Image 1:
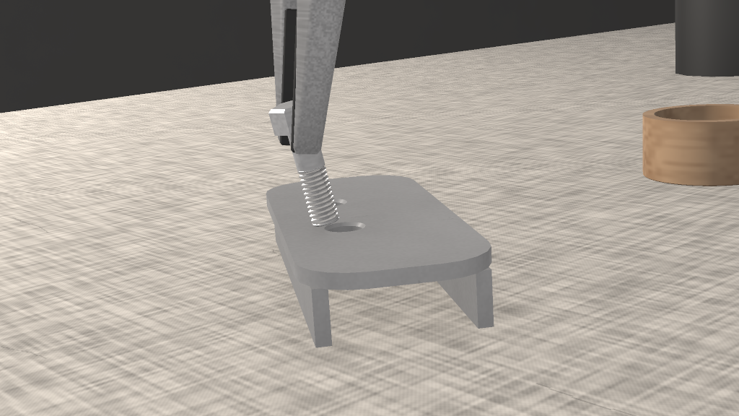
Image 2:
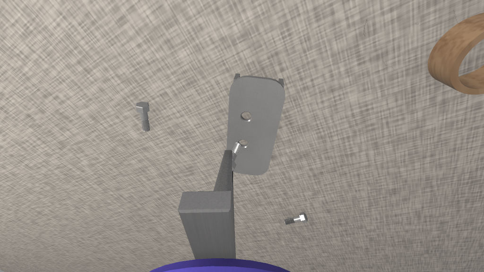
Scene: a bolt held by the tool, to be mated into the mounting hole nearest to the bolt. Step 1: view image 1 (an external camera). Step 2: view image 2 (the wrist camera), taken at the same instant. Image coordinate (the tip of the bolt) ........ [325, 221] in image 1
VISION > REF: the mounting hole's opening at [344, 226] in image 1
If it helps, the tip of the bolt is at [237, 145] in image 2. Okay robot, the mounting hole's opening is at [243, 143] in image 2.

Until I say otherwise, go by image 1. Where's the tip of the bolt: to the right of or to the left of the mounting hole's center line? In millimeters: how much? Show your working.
Tip at [325, 221], mounting hole at [344, 226]
Gap along the axis ≈ 1.7 mm
Pushed straight in, it lands at [326, 229]
Its miss has a component of 18.6 px to the left
Scale that way ≈ 4.83 px/mm
Offset = 18.6 / 4.83 = 3.9 mm
So: 3.9 mm left
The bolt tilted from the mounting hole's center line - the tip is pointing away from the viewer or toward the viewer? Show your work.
Tip at [325, 221]
10 mm back along its center line: [313, 176]
If it were straight, that would be at [322, 174]
The difference has a component of 0.5 px toward the viewer
At about 0.89 px/mm, that's 0.5 / 0.89 = 0.6 mm
Its tail end leans asin(0.6 / 10) = 3° that way, so its tip points away from the viewer
So: away
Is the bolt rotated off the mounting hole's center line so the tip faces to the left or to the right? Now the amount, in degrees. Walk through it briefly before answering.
Tip at [325, 221]
10 mm back along its center line: [313, 176]
If it were straight, that would be at [322, 174]
The difference has a component of 9.0 px to the left
At about 4.91 px/mm, that's 9.0 / 4.91 = 1.8 mm
Its tail end leans asin(1.8 / 10) = 10° that way, so its tip points to the right
So: 10° right
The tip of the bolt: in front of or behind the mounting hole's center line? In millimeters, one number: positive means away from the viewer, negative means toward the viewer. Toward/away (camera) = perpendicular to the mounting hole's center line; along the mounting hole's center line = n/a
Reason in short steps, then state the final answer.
Image 1: tip at [325, 221], mounting hole at [344, 226]
Image 2: tip at [237, 145], mounting hole at [243, 143]
Let g be the gap along the axis, d the offset away from image 1's camera, and s the offset to the right in image 1
s ≈ -3.9 mm
In image 1 it looks 1.3 mm out along the axis: 0.97 g + 0.23 d = 1.3
In image 2 it looks 1.8 mm out along the axis: 0.64 g - 0.77 d + 0.08 s = 1.8
Solving: g = 1.7 mm, d = -1.4 mm
So: -1.4
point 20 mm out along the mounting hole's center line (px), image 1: [338, 131]
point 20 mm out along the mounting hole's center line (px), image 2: [240, 161]
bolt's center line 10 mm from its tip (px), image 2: [233, 153]
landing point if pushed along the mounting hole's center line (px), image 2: [238, 143]
